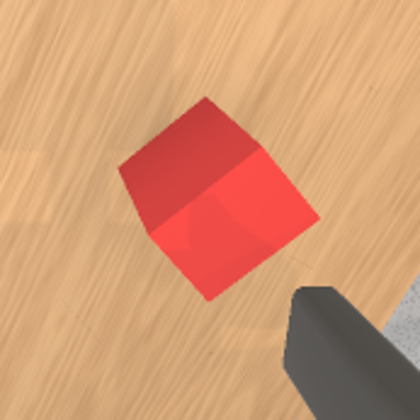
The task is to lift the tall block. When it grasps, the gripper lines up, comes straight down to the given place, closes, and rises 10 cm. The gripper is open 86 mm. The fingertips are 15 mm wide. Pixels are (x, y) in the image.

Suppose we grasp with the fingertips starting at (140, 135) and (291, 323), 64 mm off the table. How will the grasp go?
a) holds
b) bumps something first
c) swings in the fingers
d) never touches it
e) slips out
a
